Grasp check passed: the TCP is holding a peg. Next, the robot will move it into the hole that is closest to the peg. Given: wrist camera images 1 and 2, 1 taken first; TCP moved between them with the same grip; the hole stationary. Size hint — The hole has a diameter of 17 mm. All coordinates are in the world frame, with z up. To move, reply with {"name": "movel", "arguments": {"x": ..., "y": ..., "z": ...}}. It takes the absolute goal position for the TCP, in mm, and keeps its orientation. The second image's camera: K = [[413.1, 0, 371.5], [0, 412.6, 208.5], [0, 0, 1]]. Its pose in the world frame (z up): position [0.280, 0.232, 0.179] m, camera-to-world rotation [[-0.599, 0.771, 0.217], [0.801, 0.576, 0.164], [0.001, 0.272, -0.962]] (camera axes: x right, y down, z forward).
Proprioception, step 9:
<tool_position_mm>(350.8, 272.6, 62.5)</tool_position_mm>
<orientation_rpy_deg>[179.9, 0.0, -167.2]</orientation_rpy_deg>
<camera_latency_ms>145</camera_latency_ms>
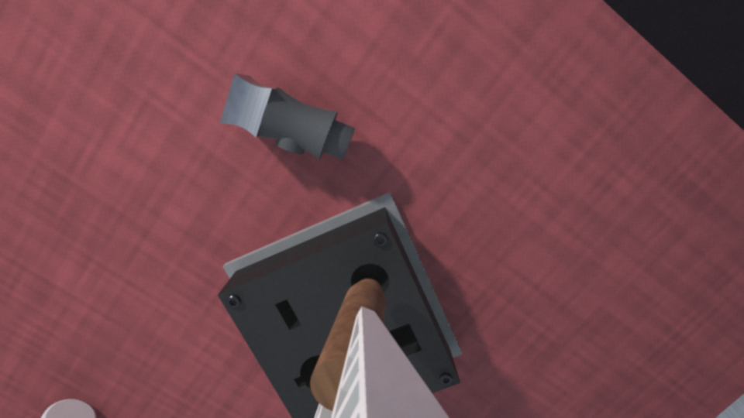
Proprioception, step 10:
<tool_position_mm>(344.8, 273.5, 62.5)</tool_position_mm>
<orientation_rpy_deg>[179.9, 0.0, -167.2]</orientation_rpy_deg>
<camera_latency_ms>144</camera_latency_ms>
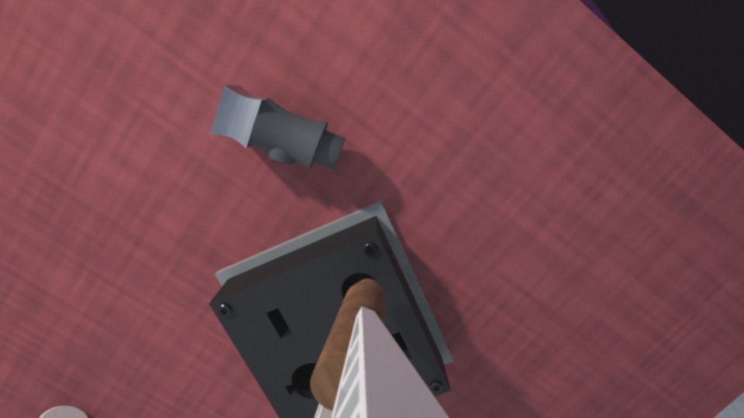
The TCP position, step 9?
(350.8, 272.6, 62.5)
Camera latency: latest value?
144 ms
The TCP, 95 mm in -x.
{"name": "movel", "arguments": {"x": 249.8, "y": 273.5, "z": 62.5}}
